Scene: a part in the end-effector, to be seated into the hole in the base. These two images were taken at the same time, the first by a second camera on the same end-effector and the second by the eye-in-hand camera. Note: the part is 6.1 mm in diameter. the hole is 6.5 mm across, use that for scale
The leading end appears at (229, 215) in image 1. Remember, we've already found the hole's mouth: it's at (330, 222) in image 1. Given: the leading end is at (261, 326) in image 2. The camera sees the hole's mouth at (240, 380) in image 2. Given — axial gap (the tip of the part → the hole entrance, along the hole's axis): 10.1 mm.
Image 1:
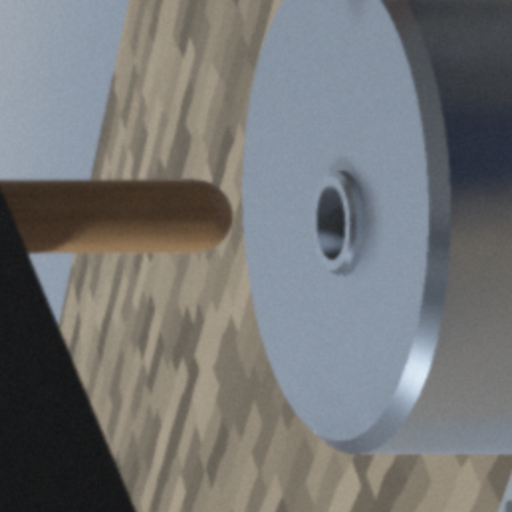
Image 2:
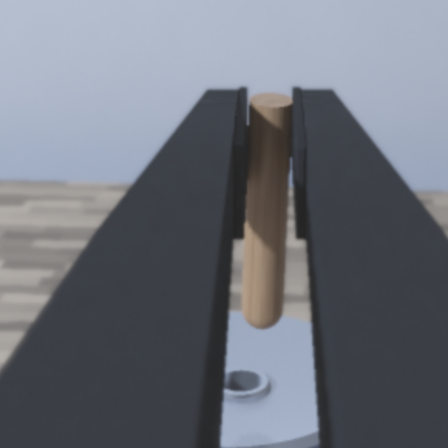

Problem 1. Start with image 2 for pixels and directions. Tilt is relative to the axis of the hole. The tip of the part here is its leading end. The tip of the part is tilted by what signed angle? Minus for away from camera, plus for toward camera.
-3°

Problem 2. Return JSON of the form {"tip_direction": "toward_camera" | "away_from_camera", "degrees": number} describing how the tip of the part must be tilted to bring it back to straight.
{"tip_direction": "toward_camera", "degrees": 3}
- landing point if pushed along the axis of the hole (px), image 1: (350, 215)
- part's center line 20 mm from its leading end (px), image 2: (267, 198)
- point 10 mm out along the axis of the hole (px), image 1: (215, 222)

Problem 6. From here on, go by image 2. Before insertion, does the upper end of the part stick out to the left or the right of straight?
right

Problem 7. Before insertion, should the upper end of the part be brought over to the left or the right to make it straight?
left

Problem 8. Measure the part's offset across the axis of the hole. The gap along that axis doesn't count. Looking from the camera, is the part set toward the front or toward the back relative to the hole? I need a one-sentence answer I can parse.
It is set toward the front.

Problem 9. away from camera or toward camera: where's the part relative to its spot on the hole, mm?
toward camera, 3.0 mm
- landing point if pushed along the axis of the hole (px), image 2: (261, 390)
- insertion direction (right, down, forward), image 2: [0.00, 0.98, 0.19]

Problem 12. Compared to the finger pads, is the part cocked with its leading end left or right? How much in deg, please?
2 degrees left
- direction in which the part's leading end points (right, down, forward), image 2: [-0.04, 0.97, 0.24]
